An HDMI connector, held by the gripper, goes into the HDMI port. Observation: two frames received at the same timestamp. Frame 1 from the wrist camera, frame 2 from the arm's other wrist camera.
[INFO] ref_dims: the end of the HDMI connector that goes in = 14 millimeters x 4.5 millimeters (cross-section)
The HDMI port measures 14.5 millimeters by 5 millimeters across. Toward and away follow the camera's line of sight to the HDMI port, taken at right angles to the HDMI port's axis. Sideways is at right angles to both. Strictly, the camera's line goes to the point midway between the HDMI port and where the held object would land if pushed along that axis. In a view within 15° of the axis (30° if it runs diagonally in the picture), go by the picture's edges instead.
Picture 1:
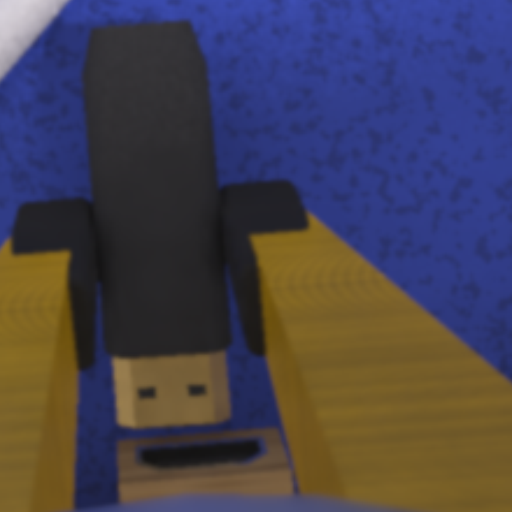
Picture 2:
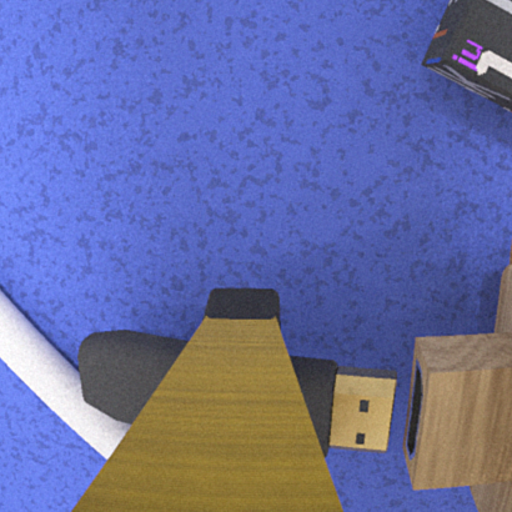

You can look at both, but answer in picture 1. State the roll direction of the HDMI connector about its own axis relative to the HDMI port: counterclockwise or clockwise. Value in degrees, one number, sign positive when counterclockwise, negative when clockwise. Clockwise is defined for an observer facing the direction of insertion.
-1
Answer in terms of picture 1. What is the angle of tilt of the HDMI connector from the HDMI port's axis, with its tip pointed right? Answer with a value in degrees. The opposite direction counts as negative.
-1
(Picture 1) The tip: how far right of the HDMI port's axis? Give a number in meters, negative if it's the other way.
-0.0028
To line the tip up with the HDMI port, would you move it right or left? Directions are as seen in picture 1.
Right
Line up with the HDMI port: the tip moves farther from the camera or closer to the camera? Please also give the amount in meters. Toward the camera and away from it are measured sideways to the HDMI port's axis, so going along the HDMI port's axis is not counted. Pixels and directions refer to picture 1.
0.0036 m closer
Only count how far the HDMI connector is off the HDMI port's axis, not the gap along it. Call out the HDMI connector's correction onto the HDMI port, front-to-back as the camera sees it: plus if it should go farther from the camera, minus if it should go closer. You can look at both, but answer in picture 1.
-3.6 mm
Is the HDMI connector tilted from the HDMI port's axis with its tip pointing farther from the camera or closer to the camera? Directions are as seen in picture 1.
Closer
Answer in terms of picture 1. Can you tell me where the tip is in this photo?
(174, 421)
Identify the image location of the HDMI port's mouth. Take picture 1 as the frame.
(200, 454)
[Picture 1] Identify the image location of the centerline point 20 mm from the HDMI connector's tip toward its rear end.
(160, 259)
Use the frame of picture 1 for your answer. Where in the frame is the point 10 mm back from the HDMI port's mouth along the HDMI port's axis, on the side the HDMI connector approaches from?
(192, 376)
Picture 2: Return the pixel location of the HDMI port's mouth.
(415, 414)
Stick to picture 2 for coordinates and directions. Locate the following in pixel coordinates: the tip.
(391, 416)
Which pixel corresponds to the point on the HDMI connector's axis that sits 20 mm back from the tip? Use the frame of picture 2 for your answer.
(261, 402)
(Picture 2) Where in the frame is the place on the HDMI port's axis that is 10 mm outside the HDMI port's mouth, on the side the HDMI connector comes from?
(345, 416)
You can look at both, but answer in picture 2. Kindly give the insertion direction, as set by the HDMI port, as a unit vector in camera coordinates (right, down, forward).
[1.00, 0.01, -0.05]
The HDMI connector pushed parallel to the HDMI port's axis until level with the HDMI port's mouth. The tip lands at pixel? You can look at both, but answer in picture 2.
(409, 416)
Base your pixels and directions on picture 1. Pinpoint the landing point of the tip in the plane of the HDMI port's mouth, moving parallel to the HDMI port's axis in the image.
(176, 441)
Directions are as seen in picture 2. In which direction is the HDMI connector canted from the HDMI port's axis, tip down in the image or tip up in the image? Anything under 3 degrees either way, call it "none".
Down
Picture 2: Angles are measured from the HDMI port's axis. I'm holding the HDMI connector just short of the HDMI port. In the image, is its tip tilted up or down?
Down
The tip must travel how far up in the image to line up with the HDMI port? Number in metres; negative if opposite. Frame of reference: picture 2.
0.0001
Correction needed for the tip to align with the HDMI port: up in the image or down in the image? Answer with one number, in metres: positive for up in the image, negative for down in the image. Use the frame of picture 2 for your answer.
0.0001
